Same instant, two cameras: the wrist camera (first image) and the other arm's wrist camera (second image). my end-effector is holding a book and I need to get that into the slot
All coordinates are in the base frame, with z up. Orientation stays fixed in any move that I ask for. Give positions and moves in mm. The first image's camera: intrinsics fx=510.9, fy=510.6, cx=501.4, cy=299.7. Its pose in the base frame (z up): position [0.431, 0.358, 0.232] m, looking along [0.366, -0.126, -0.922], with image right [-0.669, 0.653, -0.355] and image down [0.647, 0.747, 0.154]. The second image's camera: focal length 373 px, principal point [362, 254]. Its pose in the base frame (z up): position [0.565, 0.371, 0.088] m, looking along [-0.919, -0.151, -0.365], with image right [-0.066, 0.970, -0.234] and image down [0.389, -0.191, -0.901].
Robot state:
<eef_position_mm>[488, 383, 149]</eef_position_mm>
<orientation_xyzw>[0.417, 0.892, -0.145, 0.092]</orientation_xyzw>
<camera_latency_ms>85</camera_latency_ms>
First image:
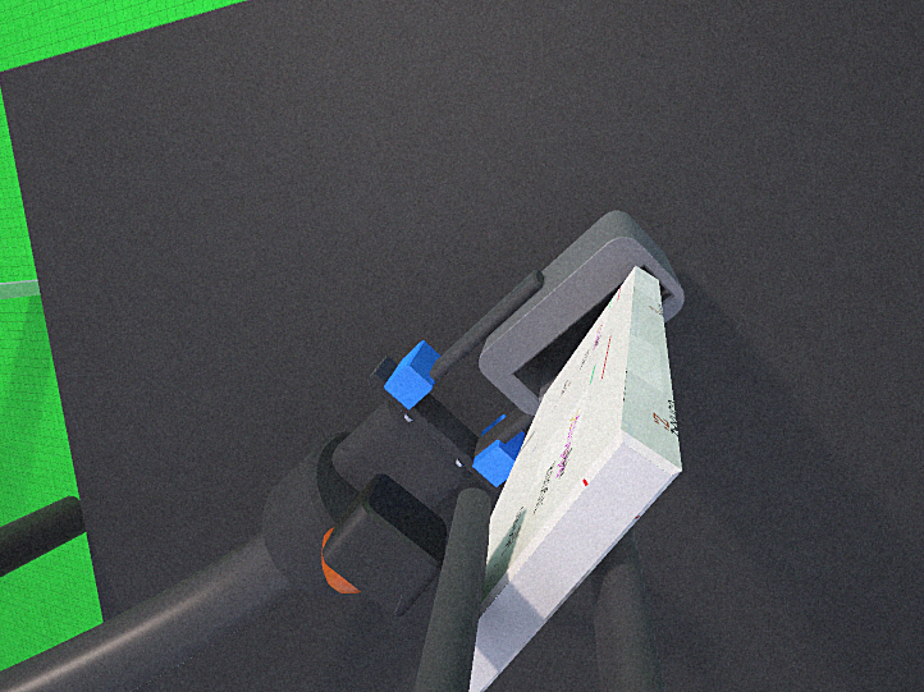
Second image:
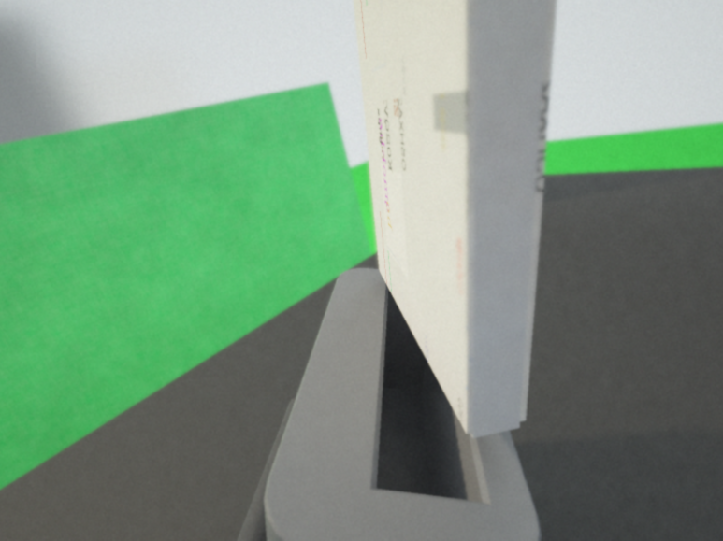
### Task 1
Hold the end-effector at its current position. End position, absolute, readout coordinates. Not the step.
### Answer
[488, 383, 149]
